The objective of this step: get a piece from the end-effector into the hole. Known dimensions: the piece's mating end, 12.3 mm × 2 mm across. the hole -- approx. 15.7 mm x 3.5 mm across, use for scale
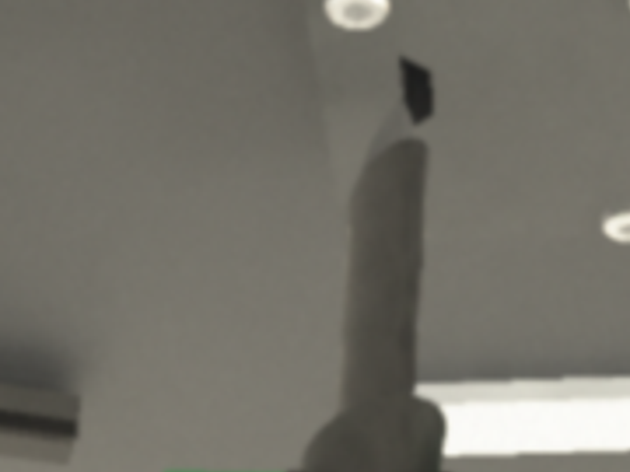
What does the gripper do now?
Tilt the piece's tail end 2.2° to the right and 9.1° further from the camera, pivoting on its tip. Turn it 27.0° anticlockwise, as seen from its tail end. Shift the piece 2.9 mm to the right. Then guide it straight in.
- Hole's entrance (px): [417, 93]
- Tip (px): [391, 120]
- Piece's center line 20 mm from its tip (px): [382, 267]
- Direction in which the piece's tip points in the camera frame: [0.05, -0.87, 0.49]
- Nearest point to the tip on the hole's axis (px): [417, 121]
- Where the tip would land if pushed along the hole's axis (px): [391, 93]
